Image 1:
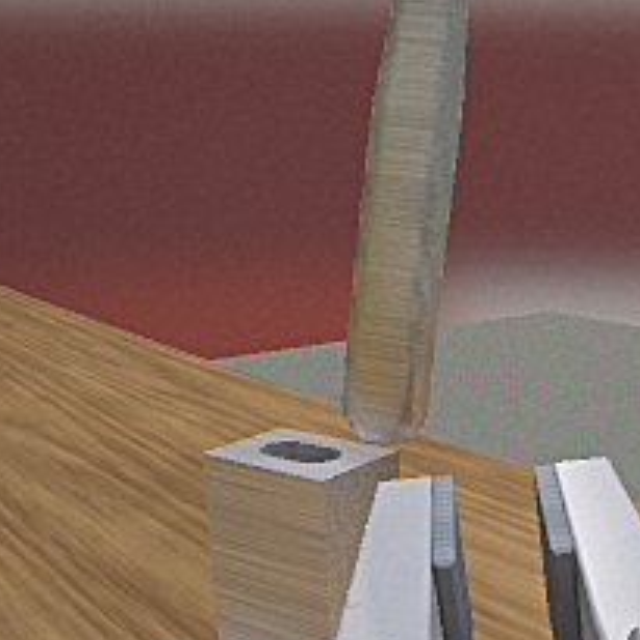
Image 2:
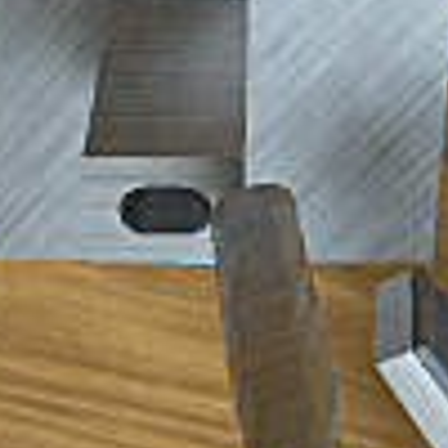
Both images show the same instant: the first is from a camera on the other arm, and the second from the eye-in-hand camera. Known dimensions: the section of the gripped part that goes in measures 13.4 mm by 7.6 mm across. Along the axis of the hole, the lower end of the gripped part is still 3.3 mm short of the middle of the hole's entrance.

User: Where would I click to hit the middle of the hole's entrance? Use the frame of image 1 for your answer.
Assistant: (300, 451)
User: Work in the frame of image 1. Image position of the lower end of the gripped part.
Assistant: (382, 438)
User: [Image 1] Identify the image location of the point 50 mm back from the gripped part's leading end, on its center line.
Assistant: (417, 108)
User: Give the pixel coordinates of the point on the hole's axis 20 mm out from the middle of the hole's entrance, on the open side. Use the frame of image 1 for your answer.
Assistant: (295, 326)
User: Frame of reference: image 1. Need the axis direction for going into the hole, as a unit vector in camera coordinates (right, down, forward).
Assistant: [-0.02, 0.98, 0.17]
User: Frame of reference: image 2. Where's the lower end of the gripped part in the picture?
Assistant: (250, 200)
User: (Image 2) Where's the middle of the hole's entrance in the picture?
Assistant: (165, 211)
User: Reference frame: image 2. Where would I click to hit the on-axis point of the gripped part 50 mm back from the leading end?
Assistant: (281, 380)
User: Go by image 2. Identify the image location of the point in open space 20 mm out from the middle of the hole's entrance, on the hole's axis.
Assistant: (158, 282)
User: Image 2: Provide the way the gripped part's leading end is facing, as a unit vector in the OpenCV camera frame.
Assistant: [-0.07, -0.59, 0.80]
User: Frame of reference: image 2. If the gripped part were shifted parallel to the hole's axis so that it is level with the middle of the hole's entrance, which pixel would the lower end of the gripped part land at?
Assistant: (250, 189)
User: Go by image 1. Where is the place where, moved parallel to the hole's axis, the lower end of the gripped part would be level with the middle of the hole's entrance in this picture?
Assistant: (382, 459)
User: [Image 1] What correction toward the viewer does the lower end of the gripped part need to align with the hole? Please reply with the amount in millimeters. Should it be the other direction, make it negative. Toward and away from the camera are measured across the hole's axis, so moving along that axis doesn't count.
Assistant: -5.3
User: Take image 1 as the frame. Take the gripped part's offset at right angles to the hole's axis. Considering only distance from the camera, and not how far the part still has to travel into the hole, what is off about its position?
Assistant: It is too close to the camera
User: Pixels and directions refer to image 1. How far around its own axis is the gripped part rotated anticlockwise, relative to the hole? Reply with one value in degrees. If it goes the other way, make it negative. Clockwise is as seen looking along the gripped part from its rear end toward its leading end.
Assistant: 18
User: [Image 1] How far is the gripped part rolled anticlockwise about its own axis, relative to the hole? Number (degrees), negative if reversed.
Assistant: 18
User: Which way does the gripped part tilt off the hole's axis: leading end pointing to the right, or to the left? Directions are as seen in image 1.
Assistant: left
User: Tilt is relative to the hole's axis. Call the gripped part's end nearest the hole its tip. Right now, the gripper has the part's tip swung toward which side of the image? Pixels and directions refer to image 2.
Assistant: Left
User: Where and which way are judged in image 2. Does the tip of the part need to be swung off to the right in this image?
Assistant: Yes.
